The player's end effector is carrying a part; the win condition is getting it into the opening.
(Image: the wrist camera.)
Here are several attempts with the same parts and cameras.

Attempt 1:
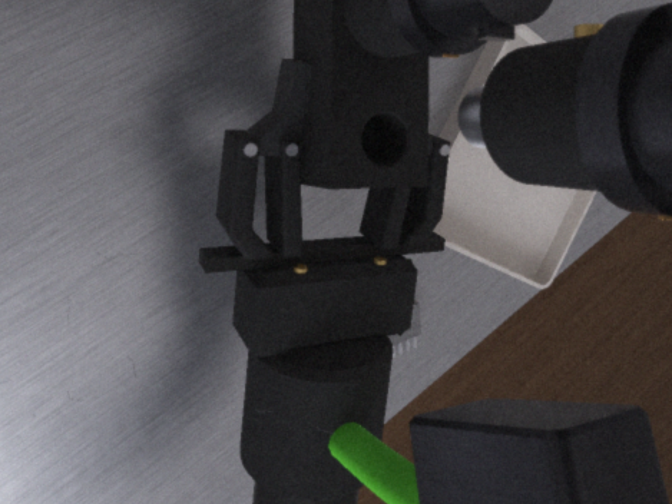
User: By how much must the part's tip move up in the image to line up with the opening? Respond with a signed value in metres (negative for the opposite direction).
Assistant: -0.0063
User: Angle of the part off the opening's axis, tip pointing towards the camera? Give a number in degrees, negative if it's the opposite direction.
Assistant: -1
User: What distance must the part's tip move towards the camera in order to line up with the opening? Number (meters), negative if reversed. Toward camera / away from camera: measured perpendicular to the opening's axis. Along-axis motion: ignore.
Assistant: -0.0001
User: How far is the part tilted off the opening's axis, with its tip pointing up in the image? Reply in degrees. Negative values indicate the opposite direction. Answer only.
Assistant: 0
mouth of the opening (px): [385, 139]
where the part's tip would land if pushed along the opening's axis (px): [385, 121]
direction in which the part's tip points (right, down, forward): [-0.48, 0.02, 0.88]

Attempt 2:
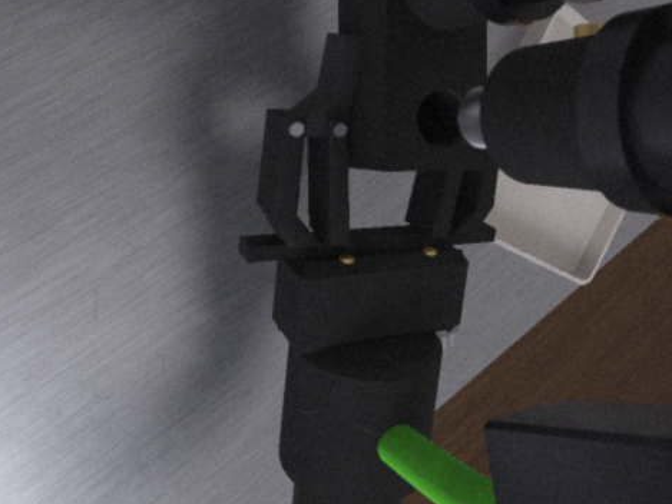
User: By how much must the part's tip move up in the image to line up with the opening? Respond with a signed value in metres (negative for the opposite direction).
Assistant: +0.0001
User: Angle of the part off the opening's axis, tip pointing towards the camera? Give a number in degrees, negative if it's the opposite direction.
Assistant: 0
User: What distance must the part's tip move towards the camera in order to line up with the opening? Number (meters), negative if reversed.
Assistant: -0.0070
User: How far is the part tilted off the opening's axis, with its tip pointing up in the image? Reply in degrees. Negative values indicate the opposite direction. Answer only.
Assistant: 0
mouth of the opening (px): [442, 118]
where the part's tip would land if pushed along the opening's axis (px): [424, 119]
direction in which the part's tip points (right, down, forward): [-0.48, 0.02, 0.88]

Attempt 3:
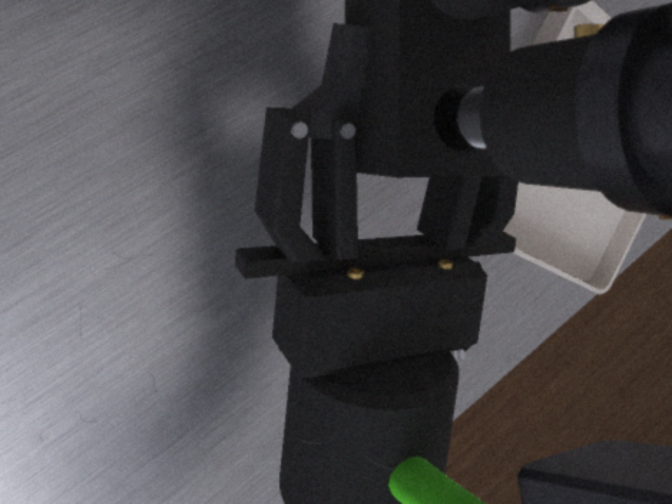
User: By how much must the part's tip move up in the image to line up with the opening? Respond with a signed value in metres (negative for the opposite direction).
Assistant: 0.0000
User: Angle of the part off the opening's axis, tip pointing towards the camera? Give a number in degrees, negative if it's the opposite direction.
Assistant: 0
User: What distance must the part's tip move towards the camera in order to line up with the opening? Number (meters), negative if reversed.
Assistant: 0.0000
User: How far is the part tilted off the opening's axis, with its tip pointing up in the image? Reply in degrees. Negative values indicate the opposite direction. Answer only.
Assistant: 0
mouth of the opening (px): [462, 118]
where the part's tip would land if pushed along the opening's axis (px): [462, 118]
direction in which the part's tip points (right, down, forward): [-0.48, 0.02, 0.88]

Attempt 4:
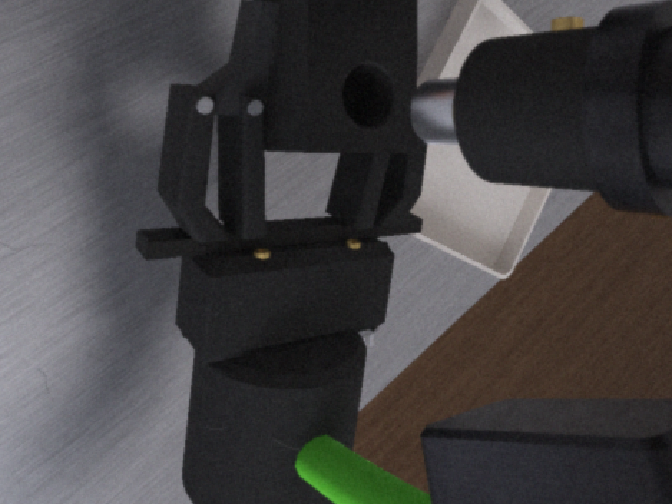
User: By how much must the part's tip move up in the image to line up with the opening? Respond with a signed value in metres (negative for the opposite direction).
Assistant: +0.0057
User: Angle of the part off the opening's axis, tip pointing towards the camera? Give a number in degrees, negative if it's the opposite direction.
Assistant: +7
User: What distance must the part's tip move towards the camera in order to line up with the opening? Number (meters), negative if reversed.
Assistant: +0.0002
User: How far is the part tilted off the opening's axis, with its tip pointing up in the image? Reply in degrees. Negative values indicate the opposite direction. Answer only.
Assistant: +2
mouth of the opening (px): [370, 95]
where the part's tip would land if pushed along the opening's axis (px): [371, 114]
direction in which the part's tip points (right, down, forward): [-0.69, 0.00, 0.72]

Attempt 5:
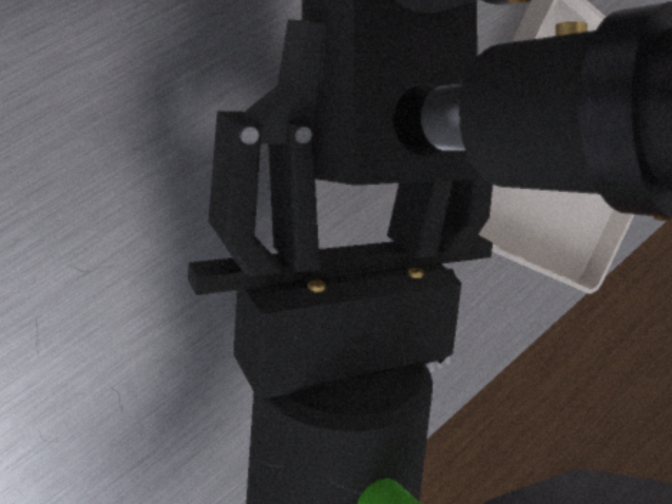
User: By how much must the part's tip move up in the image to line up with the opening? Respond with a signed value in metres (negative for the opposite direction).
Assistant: -0.0002
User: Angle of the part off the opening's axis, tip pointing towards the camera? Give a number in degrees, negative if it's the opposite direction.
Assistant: +12
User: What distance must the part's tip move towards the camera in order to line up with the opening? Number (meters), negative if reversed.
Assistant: +0.0027
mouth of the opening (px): [424, 119]
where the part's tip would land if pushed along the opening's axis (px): [433, 118]
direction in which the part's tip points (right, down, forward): [-0.64, 0.02, 0.76]

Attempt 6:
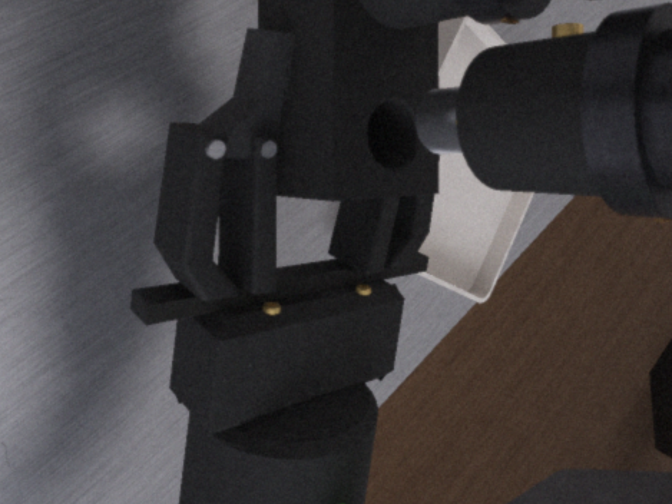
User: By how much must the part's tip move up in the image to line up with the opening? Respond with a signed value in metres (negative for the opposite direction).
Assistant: -0.0031
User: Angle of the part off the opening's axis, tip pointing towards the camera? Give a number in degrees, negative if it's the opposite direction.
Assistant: 0
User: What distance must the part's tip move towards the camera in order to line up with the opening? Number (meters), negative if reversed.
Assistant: +0.0049
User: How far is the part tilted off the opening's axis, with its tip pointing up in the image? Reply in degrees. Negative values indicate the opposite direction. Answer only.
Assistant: 0
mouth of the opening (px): [394, 134]
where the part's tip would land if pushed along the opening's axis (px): [407, 122]
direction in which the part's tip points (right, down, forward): [-0.67, 0.03, 0.74]

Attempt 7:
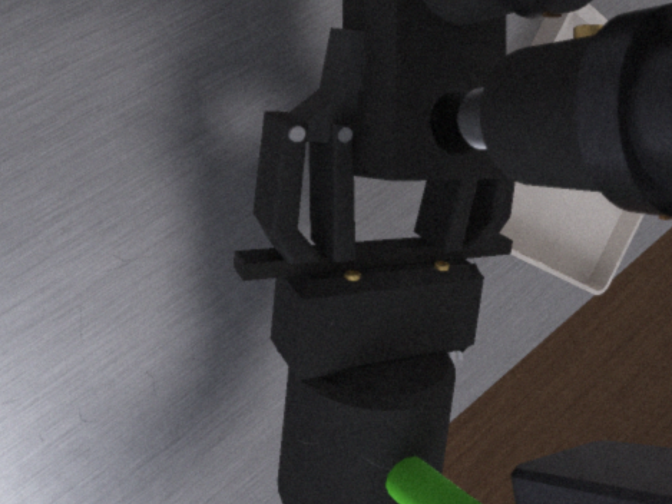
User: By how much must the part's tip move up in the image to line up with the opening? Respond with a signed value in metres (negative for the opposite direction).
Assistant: -0.0008
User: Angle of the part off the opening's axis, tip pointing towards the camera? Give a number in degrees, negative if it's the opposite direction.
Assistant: 0
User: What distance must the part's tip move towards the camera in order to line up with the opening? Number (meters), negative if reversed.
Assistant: 0.0000
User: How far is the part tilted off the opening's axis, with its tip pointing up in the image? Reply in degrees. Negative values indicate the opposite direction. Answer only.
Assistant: 0
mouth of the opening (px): [458, 122]
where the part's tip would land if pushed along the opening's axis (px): [457, 119]
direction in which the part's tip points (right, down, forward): [-0.47, 0.02, 0.88]

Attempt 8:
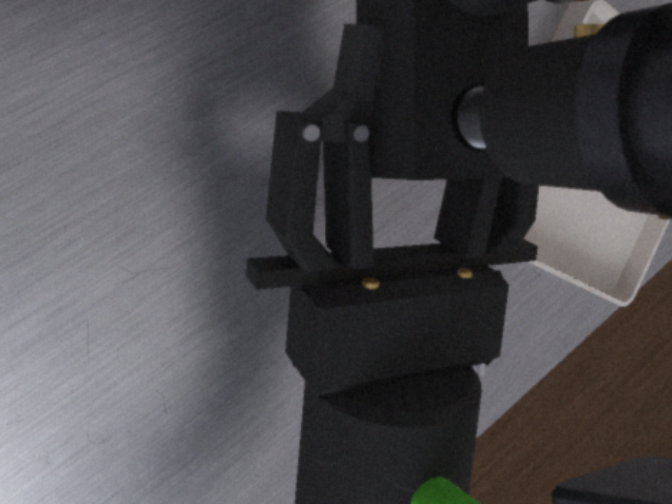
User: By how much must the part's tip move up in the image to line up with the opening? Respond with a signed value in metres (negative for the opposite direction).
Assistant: -0.0001
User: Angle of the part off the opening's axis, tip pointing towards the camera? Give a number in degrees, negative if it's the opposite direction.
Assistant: +1
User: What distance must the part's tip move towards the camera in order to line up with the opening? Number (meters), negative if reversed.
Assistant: +0.0001
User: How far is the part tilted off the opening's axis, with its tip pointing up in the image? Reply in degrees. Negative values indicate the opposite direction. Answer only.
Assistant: +2
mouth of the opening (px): [480, 117]
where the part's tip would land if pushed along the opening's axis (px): [480, 117]
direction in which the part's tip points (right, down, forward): [-0.48, 0.02, 0.88]
